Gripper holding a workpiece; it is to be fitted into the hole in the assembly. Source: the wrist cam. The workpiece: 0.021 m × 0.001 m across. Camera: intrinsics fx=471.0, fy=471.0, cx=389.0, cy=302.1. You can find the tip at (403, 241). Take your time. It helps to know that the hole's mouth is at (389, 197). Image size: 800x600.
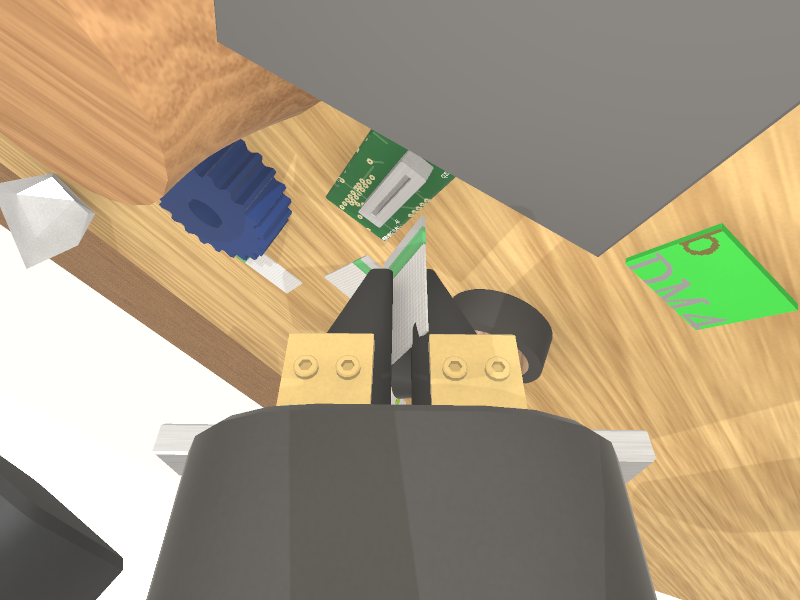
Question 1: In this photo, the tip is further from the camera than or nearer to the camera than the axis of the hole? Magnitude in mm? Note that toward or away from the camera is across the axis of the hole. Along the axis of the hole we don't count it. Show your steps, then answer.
Tip at (403, 241), hole at (389, 197)
Gap along the axis ≈ 7.1 mm
Pushed straight in, it lands at (413, 223)
Its miss has a component of 8.8 px further from the camera
Scale that way ≈ 2.3 px/mm
Offset = 8.8 / 2.3 = 3.8 mm
Answer: 3.8 mm further
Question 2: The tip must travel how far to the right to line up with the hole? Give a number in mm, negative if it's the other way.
-9.2
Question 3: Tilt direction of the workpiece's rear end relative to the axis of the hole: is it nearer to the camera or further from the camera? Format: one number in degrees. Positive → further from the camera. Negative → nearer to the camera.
-15
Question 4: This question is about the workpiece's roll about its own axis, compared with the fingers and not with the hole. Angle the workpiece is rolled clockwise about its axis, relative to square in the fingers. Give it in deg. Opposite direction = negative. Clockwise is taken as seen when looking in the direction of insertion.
29
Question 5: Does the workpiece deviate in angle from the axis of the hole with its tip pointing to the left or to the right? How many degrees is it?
20° left
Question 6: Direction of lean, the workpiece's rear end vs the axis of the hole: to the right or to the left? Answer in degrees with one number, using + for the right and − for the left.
20
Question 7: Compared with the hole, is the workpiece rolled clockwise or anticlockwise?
Anticlockwise
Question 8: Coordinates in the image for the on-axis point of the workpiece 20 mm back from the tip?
(402, 299)
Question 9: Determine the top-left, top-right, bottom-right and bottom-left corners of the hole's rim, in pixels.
(405, 175), (410, 179), (375, 217), (371, 213)
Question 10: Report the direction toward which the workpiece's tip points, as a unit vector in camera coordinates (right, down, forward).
[0.02, -0.79, 0.61]
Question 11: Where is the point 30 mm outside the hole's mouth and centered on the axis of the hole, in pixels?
(336, 282)
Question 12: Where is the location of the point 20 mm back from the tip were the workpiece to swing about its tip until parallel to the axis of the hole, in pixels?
(371, 298)
